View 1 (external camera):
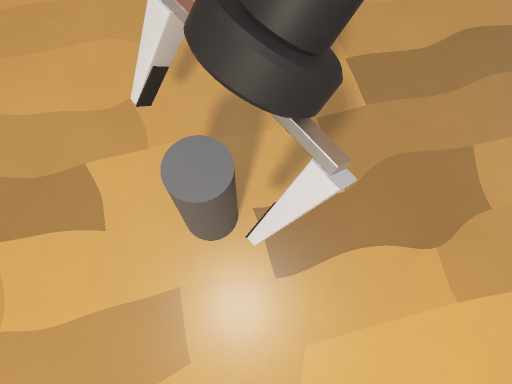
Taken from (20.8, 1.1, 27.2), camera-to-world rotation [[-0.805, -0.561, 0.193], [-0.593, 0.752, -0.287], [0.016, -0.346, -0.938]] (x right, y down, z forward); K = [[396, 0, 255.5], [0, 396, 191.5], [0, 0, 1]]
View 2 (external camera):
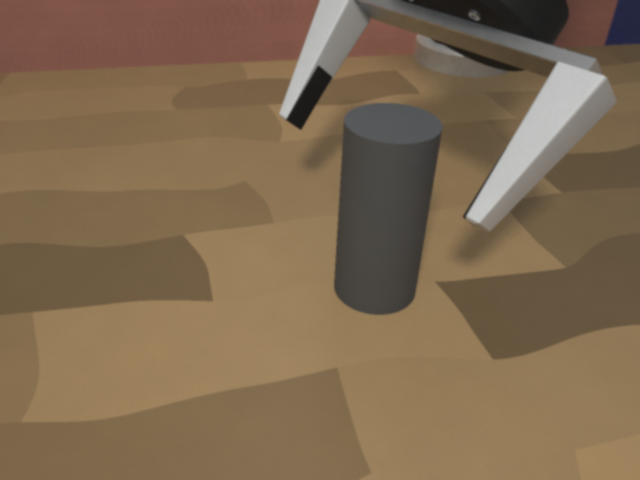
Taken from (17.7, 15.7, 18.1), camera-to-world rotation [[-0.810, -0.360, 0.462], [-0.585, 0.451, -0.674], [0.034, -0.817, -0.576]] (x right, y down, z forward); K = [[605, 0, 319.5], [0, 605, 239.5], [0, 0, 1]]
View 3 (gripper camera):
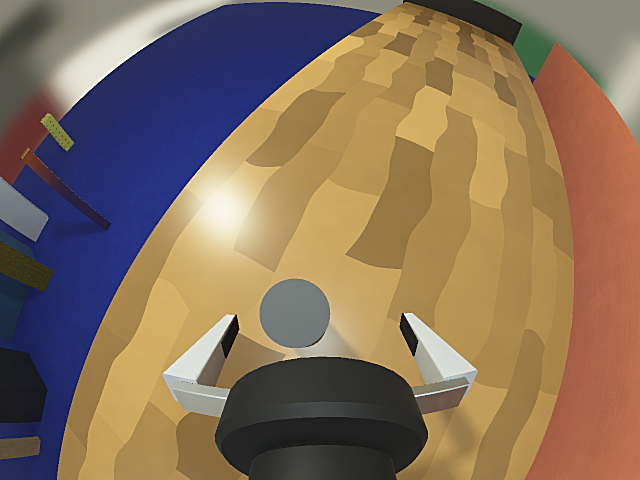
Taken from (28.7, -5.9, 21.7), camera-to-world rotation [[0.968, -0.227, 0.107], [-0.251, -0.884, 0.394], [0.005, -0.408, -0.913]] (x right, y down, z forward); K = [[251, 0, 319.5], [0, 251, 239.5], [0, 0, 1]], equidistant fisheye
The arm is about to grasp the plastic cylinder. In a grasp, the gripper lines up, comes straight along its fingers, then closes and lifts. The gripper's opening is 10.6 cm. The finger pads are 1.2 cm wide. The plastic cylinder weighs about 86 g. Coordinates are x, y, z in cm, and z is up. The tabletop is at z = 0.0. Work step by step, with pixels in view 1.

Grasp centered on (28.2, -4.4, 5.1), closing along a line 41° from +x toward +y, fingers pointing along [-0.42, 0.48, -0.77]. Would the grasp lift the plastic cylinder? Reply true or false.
Open fingertips: (116, 187) and (293, 174)
Their height above the table: 5.1 cm
Way in: clear.
The fingers overlap it by 2.8 cm from their tips.
Width at the pads: 3.7 cm
Once gripped, the pads press on it about 5° from head-on.
Weight: about 86 g
Center of mass: (205, 195)
The pads can hold that.
Answer: true
